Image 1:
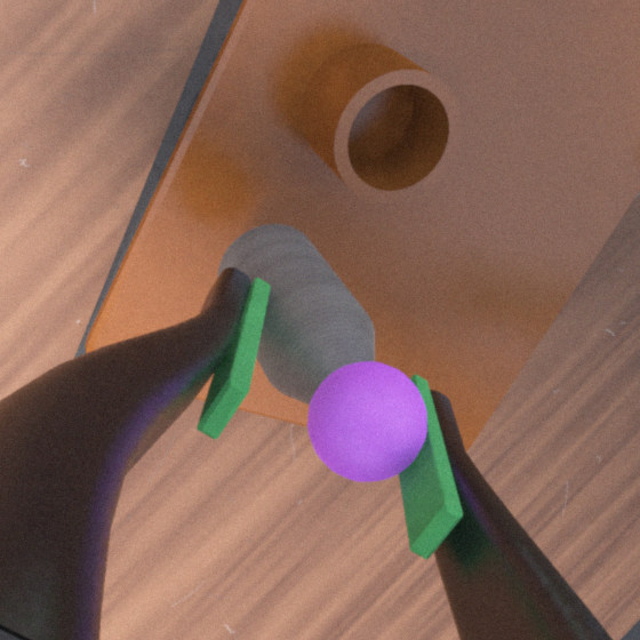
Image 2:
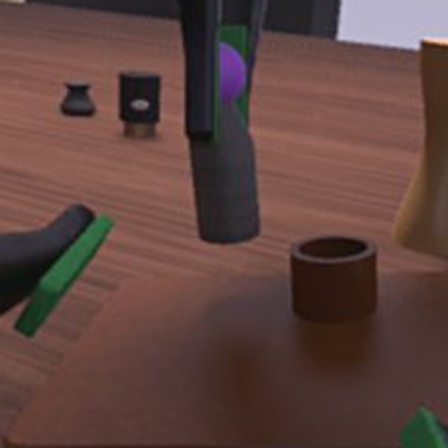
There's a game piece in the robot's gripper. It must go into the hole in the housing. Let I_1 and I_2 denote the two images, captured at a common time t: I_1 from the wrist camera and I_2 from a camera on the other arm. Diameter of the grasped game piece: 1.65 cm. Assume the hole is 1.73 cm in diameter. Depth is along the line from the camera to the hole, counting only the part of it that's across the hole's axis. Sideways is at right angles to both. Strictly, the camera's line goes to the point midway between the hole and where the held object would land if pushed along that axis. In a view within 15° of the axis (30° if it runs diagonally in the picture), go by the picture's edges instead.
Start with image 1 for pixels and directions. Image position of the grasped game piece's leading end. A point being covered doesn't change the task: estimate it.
(267, 270)

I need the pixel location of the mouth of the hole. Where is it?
(399, 139)

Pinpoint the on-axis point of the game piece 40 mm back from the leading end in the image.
(364, 416)

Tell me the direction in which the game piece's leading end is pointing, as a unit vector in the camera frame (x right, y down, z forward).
[-0.36, -0.51, 0.78]

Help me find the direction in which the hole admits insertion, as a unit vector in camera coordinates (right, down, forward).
[-0.34, -0.50, 0.80]

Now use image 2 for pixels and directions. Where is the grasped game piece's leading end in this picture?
(229, 234)

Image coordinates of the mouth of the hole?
(332, 247)

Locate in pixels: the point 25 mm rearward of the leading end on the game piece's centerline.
(221, 140)

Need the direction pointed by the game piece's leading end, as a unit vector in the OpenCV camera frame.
[0.07, 0.91, 0.41]

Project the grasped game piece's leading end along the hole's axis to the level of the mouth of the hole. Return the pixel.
(230, 238)

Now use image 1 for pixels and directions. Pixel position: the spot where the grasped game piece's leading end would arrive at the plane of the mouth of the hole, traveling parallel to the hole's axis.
(265, 267)

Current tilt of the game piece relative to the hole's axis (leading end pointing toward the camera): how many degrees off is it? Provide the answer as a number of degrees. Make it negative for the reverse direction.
1

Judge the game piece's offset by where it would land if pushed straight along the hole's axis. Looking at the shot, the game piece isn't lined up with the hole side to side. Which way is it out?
Left

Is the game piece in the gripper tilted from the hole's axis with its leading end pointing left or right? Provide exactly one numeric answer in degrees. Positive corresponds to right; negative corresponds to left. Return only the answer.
0

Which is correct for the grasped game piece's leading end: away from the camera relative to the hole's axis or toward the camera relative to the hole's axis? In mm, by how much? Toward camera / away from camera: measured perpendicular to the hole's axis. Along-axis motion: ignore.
Away, 1.2 mm

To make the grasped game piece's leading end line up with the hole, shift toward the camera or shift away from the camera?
Toward

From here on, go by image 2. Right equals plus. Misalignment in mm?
-26.1 mm

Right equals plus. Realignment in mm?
26.1 mm
